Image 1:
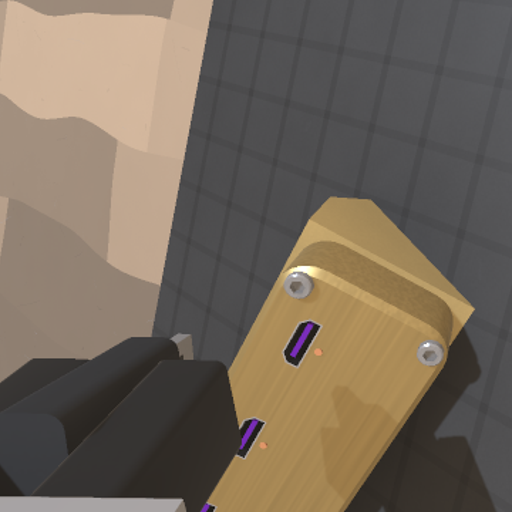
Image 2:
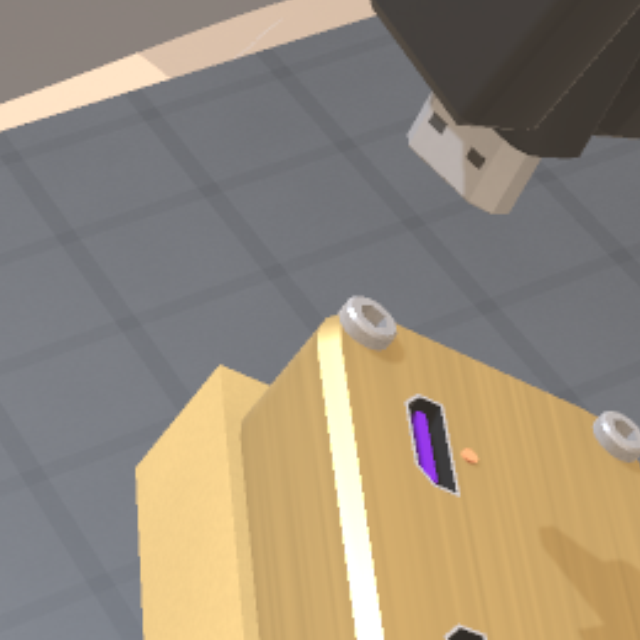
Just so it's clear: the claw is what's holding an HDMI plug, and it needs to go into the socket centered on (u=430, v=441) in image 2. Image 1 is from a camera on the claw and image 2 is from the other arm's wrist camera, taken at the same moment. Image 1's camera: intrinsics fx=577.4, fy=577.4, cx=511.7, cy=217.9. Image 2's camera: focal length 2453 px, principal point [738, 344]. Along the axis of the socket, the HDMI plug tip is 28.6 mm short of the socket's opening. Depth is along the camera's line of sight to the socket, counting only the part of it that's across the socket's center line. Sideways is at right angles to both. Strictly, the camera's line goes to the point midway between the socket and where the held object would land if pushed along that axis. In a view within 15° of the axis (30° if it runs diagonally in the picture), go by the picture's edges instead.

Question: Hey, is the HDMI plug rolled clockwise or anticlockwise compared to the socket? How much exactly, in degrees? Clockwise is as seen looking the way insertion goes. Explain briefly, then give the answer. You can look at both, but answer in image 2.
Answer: Across its leading end, its midline runs from [409, 136] to [493, 215]
Matched to the socket, that would run from [437, 143] to [465, 208]
So it's rolled about 31° anticlockwise
=> 31° anticlockwise
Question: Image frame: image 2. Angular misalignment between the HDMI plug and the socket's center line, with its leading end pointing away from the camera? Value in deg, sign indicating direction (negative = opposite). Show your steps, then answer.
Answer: If it were straight, the HDMI plug would be seen about 64° from end-on
It's seen about 69° from end-on
Its rear end leans 69 - 64 = 5° further from the camera, so its leading end points nearer to the camera
=> -5
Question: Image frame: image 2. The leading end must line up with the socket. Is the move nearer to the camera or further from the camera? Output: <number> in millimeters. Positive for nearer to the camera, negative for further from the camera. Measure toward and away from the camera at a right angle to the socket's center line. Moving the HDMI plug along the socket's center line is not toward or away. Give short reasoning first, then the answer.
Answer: Image 2: leading end at [451, 175], socket at [430, 441]
Image 1: leading end at [184, 366], socket at [300, 342]
Let g be the gap along the axis, d the offset away from image 2's camera, and s the offset to the right in image 2
s ≈ -16.9 mm
In image 2 it looks 22.0 mm out along the axis: 0.86 g + 0.51 d + 0.02 s = 22.0
In image 1 it looks 14.3 mm out along the axis: 0.61 g - 0.69 d + 0.38 s = 14.3
Solving: g = 28.7 mm, d = -4.6 mm
=> -4.6
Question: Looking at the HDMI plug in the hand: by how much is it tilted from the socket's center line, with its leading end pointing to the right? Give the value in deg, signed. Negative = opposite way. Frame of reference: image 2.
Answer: 9
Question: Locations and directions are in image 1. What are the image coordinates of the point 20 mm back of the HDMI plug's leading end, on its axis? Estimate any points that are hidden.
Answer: [116, 417]
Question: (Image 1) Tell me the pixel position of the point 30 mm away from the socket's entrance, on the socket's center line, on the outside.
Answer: [250, 422]
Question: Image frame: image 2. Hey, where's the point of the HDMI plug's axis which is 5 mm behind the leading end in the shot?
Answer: [473, 135]
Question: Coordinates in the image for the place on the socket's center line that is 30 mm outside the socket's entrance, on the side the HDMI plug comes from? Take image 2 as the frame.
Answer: [593, 257]
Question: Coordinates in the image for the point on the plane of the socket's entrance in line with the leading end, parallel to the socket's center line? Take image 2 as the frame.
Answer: [298, 358]
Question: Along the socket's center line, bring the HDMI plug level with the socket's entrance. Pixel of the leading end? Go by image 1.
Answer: [245, 297]
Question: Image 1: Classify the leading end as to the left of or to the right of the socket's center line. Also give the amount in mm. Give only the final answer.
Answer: 17.3 mm left
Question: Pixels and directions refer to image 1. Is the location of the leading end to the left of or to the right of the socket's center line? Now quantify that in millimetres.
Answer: 17.3 mm left
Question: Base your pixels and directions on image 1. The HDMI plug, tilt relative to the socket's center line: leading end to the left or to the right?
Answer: right
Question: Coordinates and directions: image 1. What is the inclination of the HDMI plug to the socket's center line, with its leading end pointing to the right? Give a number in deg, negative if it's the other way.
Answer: 7
